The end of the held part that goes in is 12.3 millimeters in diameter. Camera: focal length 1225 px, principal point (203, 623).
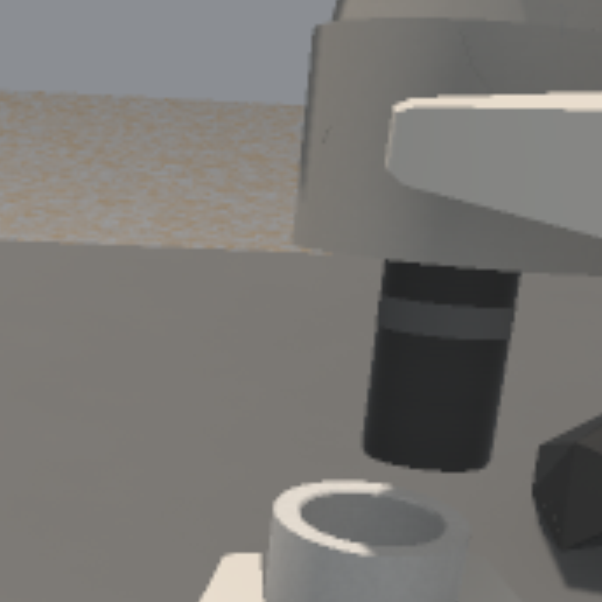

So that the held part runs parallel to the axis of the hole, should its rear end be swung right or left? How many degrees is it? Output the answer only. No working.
1° right
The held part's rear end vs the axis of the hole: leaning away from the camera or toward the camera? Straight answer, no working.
away
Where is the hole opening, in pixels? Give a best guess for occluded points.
(371, 516)
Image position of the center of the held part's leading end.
(424, 457)
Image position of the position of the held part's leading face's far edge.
(425, 445)
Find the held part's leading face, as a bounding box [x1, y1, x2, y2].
[364, 443, 486, 471]
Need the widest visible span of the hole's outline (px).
143
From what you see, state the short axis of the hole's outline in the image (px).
52
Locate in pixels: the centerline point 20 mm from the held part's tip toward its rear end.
(455, 239)
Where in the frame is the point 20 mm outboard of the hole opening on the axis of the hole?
(401, 312)
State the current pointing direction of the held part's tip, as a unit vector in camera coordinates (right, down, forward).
[-0.08, 0.94, 0.35]
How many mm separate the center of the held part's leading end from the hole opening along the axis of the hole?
7 mm
